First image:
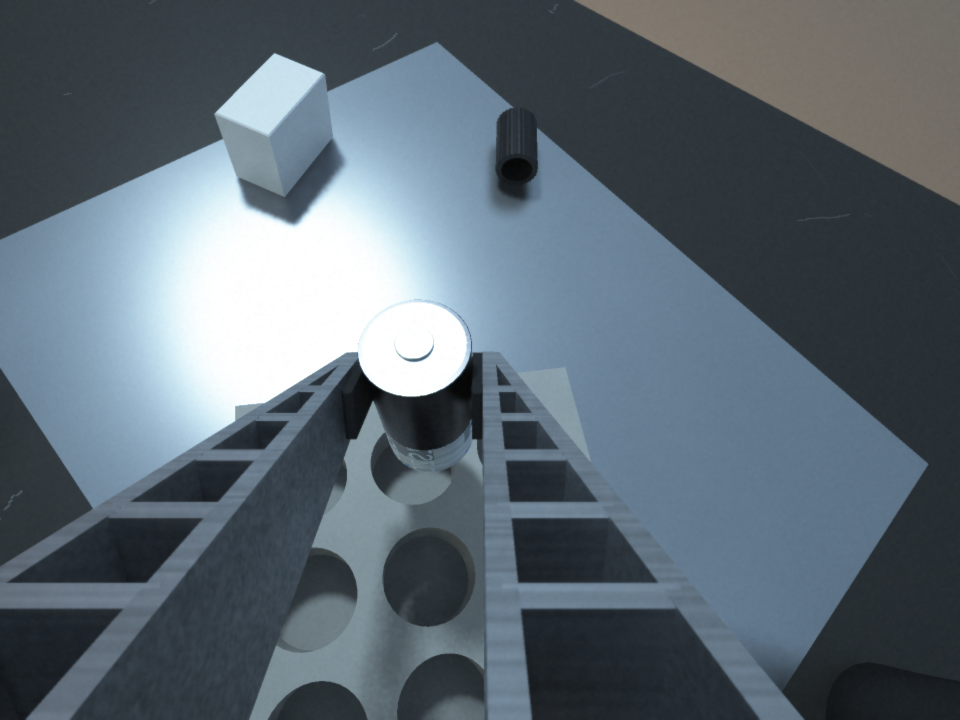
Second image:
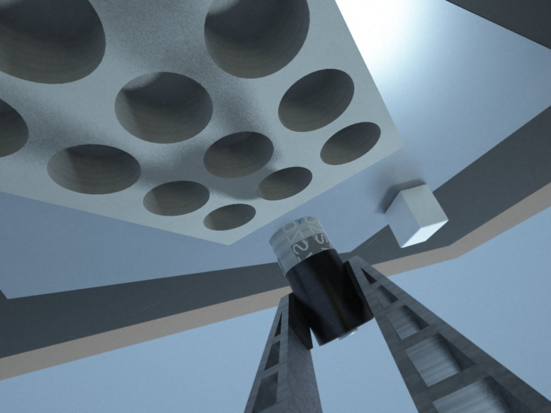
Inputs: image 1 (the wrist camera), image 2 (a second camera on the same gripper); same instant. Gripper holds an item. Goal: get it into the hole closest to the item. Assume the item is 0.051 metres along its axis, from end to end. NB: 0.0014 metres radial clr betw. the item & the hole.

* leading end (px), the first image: [431, 431]
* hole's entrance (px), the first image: [413, 461]
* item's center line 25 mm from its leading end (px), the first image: [424, 394]
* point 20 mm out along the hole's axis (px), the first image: [415, 443]
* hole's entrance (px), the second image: [284, 184]
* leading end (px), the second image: [293, 230]
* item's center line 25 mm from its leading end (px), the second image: [318, 277]
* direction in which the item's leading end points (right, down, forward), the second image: [-0.43, -0.81, 0.41]
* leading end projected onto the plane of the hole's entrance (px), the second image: [279, 191]
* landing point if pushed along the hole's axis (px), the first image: [427, 452]
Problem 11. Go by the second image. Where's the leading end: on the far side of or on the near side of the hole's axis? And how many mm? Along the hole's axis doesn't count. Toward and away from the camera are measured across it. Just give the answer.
4.1 mm to the far side
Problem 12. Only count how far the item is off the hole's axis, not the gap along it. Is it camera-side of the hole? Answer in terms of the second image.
No.
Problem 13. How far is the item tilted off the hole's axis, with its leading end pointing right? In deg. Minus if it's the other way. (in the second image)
-8
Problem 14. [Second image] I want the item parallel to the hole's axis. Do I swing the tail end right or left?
left
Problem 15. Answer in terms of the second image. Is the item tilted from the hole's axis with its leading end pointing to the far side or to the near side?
near side
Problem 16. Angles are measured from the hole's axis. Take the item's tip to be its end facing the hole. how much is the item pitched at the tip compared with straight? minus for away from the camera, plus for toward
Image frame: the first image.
+3°
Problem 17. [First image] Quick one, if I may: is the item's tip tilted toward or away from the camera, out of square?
Toward
